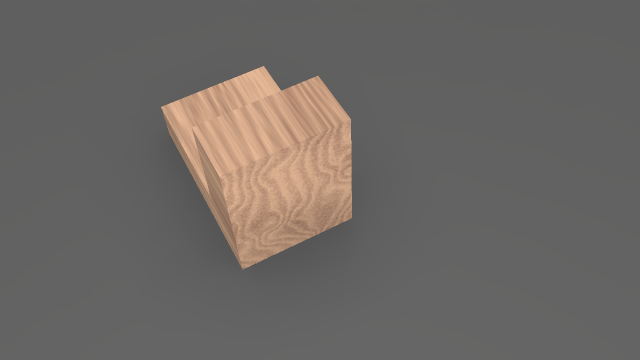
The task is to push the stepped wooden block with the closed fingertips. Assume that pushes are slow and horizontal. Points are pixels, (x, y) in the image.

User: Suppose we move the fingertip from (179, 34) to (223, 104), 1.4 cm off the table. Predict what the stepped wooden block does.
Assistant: It slides along with almost no turn.
